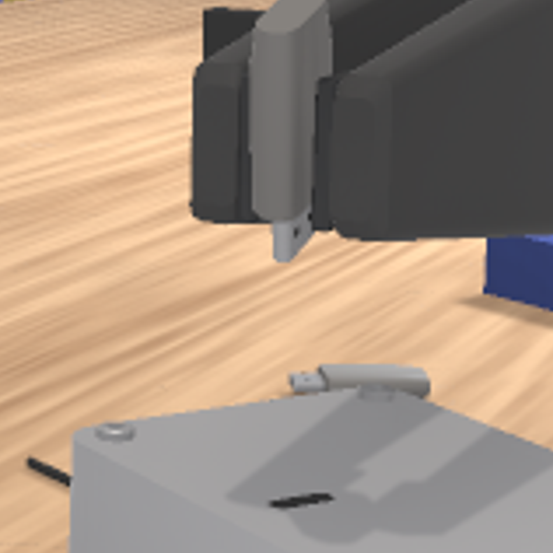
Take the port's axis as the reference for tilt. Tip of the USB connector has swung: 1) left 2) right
2

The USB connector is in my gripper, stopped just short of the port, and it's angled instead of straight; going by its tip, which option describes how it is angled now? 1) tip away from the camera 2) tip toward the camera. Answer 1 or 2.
1

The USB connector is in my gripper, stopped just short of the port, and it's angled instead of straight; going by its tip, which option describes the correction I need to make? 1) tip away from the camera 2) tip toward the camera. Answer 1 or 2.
2

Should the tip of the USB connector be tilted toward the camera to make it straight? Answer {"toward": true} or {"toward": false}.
{"toward": true}

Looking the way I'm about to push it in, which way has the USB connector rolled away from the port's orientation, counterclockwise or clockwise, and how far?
Counterclockwise, 30°.

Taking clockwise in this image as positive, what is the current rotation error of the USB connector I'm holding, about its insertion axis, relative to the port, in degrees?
-30°

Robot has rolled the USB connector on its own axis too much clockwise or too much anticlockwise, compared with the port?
anticlockwise

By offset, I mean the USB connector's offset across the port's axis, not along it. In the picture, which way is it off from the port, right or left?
left

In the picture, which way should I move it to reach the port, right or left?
right

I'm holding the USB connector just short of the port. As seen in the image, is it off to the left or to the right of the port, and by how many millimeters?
To the left, 2 mm
